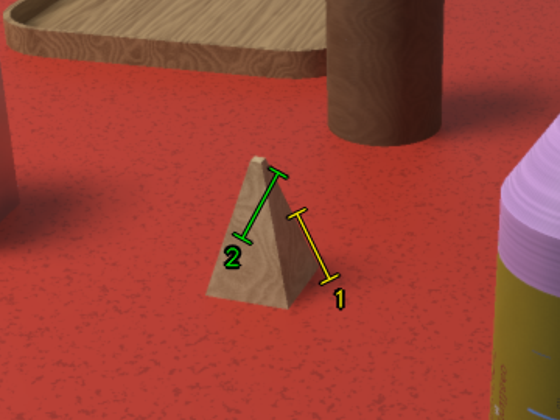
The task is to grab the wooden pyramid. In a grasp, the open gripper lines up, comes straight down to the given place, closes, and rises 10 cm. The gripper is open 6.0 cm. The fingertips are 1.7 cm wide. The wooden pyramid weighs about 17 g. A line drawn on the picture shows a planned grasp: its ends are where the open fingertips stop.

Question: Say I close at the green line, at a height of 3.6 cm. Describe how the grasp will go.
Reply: It's held firmly, and lifts cleanly.
